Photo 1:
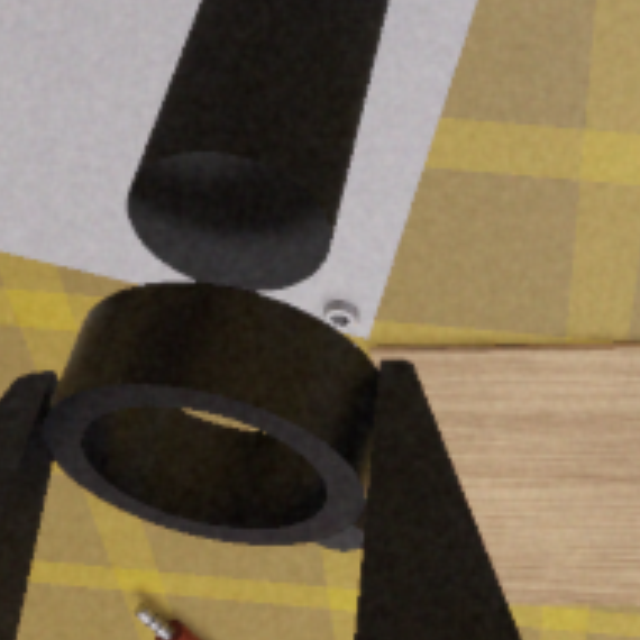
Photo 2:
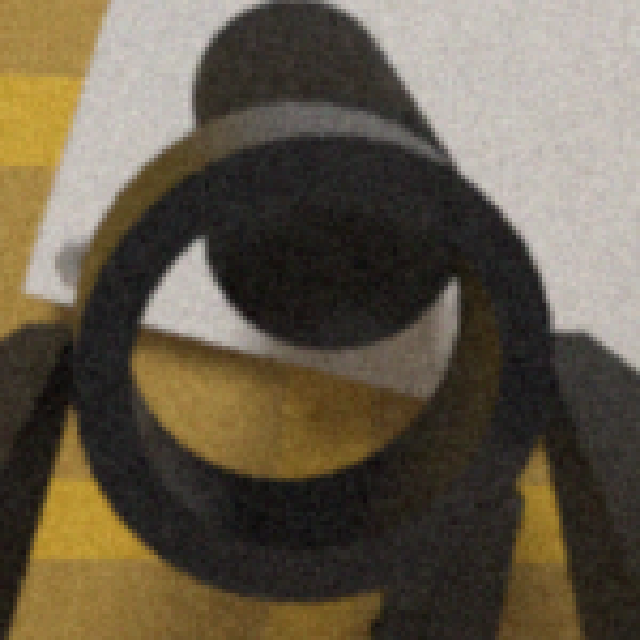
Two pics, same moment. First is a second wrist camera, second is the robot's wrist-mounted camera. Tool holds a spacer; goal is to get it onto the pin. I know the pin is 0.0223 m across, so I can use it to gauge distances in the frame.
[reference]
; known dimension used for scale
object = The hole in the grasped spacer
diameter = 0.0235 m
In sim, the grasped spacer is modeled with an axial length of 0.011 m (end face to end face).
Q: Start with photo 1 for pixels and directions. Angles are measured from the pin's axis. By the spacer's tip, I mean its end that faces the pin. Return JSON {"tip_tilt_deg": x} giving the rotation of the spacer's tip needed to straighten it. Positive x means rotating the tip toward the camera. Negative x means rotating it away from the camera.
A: {"tip_tilt_deg": -5}
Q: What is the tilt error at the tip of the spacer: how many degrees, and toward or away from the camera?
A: 5° toward the camera
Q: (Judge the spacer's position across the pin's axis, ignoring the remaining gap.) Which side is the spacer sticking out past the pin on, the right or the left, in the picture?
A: right
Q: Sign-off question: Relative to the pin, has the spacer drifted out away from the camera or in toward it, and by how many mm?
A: In toward the camera, 1.8 mm
